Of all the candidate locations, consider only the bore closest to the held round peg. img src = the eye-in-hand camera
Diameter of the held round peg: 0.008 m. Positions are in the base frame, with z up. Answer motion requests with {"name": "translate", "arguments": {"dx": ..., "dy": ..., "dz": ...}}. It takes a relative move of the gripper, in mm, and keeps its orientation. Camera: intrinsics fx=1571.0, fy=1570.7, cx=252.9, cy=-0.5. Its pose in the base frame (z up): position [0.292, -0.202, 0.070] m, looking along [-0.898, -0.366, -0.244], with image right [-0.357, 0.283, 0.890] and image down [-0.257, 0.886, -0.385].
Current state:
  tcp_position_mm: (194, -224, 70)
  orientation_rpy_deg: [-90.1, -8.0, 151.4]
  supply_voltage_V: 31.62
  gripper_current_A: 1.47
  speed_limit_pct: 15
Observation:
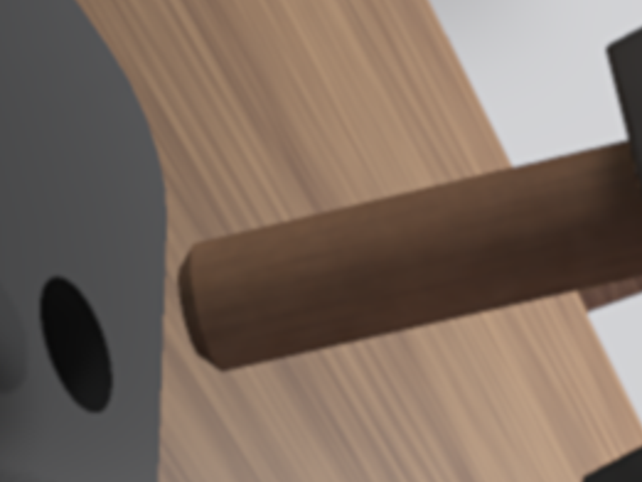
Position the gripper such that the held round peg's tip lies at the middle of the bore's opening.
{"name": "translate", "arguments": {"dx": 1, "dy": 0, "dz": -7}}

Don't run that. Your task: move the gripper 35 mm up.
{"name": "translate", "arguments": {"dx": 0, "dy": 0, "dz": 35}}
